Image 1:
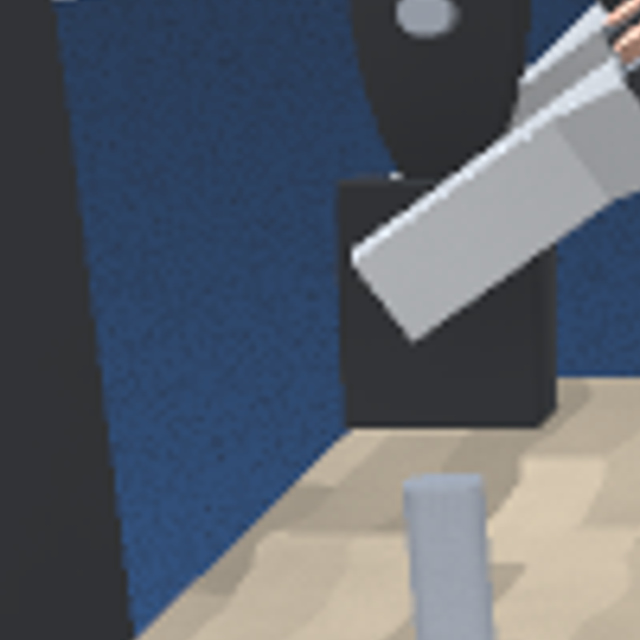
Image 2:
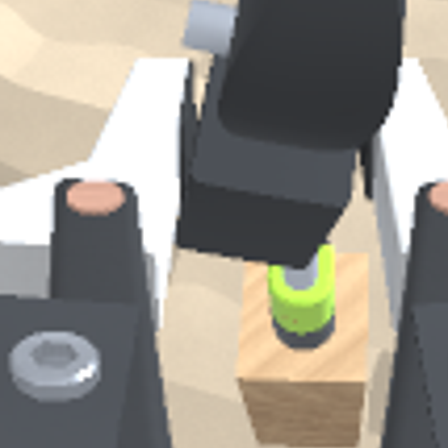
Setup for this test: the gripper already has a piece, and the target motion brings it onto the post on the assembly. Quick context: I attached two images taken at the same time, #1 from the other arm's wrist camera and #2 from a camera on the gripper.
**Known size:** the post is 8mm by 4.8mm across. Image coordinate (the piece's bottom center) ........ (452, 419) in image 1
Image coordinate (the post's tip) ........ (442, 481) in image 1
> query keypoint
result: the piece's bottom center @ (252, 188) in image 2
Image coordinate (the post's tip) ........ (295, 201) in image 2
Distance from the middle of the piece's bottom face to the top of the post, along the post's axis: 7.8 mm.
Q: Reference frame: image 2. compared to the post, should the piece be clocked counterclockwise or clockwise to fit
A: counterclockwise
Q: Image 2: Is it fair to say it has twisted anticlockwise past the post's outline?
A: No
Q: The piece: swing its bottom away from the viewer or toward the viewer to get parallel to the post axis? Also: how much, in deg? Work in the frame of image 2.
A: 4 deg toward
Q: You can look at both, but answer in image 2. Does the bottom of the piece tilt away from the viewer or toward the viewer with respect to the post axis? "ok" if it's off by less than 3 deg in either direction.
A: Away
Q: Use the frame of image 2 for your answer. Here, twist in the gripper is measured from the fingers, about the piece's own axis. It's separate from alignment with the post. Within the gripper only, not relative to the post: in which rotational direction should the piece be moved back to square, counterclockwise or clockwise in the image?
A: Counterclockwise
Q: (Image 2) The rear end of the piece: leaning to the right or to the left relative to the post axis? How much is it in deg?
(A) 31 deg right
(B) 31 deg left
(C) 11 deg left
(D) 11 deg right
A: D
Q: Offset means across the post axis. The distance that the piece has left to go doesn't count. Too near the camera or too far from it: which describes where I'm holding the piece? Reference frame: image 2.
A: Too near the camera.
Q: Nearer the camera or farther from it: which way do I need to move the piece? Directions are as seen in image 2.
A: Farther from it.
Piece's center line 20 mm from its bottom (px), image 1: (447, 207)
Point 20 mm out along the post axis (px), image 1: (426, 283)
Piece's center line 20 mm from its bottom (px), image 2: (278, 123)
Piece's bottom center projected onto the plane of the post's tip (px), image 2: (255, 212)
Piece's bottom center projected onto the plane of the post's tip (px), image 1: (458, 497)
